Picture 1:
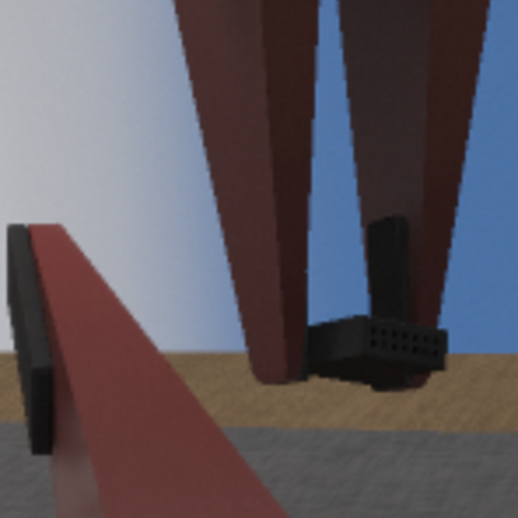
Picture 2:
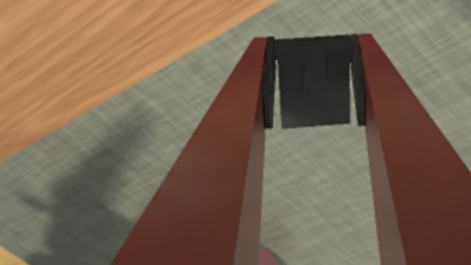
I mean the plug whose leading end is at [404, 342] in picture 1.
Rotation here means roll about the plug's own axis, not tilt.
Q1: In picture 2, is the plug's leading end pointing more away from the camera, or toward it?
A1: away
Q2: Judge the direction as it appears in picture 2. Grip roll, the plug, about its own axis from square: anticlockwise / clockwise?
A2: anticlockwise
